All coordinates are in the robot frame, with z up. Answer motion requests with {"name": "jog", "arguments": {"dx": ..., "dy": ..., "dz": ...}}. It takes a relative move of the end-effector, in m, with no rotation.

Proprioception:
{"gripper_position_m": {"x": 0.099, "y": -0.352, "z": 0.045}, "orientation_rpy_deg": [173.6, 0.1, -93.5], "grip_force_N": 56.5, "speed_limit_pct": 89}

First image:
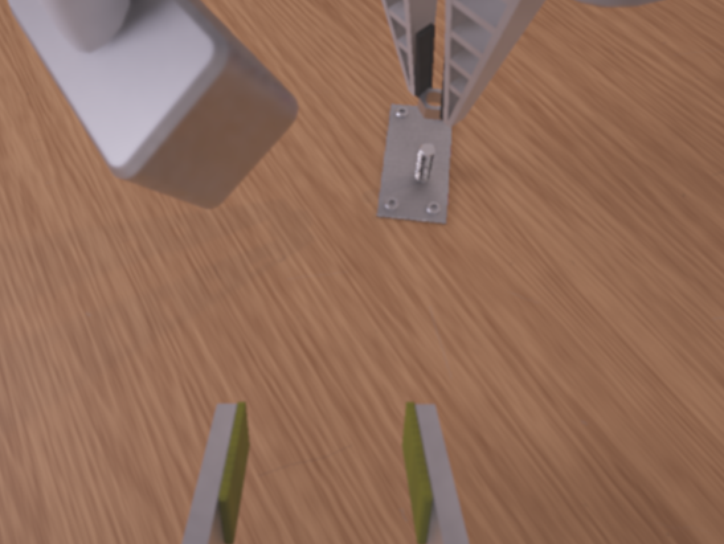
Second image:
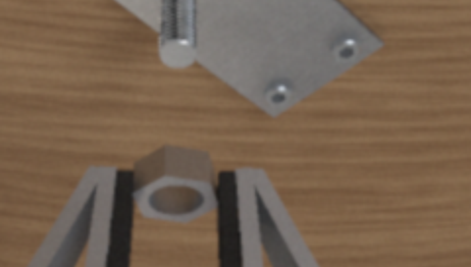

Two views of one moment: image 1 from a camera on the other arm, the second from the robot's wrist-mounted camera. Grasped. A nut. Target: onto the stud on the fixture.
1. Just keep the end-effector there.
{"name": "jog", "arguments": {"dx": 0.000, "dy": 0.000, "dz": 0.000}}
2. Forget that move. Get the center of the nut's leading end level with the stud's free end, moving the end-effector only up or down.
{"name": "jog", "arguments": {"dx": 0.000, "dy": 0.000, "dz": -0.022}}
